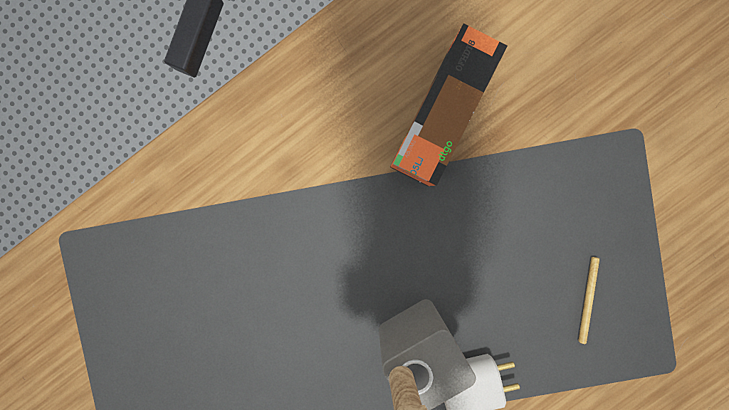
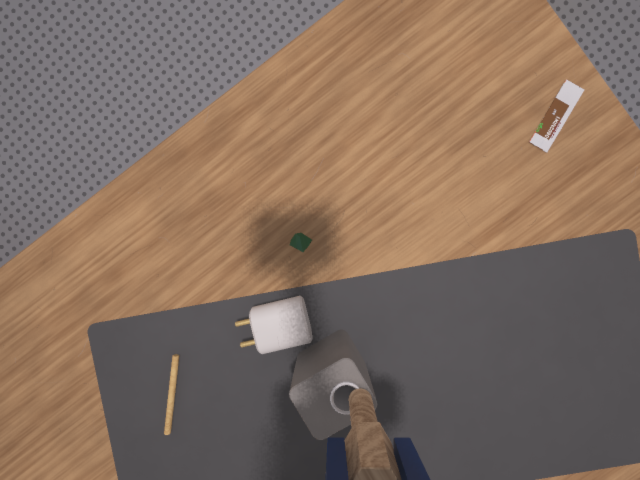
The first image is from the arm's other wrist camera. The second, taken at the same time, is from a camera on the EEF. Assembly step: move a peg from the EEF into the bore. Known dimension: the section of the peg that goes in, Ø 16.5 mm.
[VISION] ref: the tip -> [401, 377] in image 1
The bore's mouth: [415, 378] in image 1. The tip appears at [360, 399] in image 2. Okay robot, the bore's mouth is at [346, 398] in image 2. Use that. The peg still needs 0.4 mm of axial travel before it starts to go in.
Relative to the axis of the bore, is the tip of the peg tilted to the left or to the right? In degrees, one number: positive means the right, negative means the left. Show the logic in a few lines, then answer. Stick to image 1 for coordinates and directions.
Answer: Tip at [401, 377]
20 mm back along its center line: [405, 397]
If it were straight, that would be at [404, 396]
The difference has a component of 0.6 px to the right
At about 1.64 px/mm, that's 0.6 / 1.64 = 0.4 mm
Its back end leans asin(0.4 / 20) = 1° that way, so its tip points to the left
=> -1
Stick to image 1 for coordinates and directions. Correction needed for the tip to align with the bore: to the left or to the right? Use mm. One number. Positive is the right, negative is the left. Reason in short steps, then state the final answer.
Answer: Tip at [401, 377], bore at [415, 378]
Gap along the axis ≈ 0.4 mm
Pushed straight in, it lands at [401, 377]
Its miss has a component of 14.0 px to the left
Scale that way ≈ 1.49 px/mm
Offset = 14.0 / 1.49 = 9.4 mm
=> 9.4
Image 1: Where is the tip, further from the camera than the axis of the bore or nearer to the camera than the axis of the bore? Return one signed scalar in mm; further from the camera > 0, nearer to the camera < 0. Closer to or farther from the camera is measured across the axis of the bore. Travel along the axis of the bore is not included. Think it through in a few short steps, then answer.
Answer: Image 1: tip at [401, 377], bore at [415, 378]
Image 2: tip at [360, 399], bore at [346, 398]
Let g be the gap along the axis, d the offset away from image 1's camera, and s the offset to the right in image 1
s ≈ -9.4 mm
In image 1 it looks -2.3 mm out along the axis: 0.52 g + 0.85 d + 0.03 s = -2.3
In image 2 it looks 1.6 mm out along the axis: 0.49 g - 0.87 d + 0.09 s = 1.6
Solving: g = 0.4 mm, d = -2.6 mm
=> -2.6
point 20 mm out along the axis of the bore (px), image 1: [420, 397]
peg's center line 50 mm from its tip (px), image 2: [368, 449]
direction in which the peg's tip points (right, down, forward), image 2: [0.04, -0.02, 1.00]
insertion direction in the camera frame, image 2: [0.02, -0.03, 1.00]
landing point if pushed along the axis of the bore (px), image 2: [360, 399]
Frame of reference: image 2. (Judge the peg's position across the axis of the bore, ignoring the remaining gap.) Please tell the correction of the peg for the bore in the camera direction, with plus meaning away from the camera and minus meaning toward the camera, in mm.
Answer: -2.0 mm
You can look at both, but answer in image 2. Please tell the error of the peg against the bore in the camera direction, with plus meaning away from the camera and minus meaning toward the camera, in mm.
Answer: +2.0 mm
